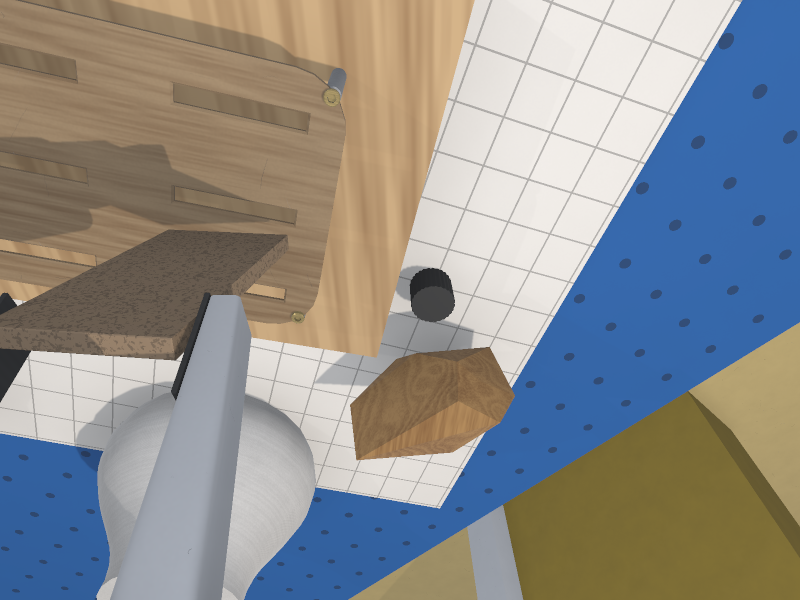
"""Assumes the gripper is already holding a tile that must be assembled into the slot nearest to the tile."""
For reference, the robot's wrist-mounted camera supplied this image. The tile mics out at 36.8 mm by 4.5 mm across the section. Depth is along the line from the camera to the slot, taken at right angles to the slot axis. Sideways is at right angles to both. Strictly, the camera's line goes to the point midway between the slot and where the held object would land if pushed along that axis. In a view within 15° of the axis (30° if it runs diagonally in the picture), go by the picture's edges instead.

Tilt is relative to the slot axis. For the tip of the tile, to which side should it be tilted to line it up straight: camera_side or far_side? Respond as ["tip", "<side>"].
["tip", "camera_side"]
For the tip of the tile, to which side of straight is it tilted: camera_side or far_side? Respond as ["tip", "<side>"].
["tip", "far_side"]
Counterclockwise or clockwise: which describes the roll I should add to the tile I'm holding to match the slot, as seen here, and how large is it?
Clockwise, 13°.
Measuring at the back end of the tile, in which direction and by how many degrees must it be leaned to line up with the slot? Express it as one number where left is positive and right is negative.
-13°
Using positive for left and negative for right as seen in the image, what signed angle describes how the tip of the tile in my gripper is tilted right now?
-13°
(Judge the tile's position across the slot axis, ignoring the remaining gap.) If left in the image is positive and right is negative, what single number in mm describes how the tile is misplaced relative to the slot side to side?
-3 mm
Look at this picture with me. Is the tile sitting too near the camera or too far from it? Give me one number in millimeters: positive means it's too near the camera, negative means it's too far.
-4 mm
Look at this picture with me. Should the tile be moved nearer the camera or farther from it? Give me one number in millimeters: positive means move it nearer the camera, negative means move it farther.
+4 mm
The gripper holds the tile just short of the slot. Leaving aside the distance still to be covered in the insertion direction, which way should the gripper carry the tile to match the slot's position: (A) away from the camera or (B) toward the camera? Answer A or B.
B
